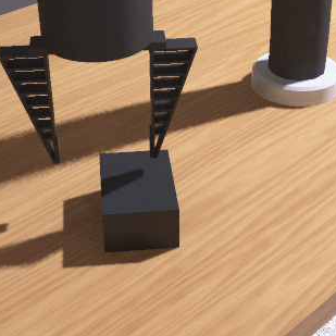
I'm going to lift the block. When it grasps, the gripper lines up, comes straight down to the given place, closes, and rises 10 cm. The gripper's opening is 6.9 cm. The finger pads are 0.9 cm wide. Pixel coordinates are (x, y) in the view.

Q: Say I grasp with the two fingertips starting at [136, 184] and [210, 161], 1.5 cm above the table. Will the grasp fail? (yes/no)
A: yes
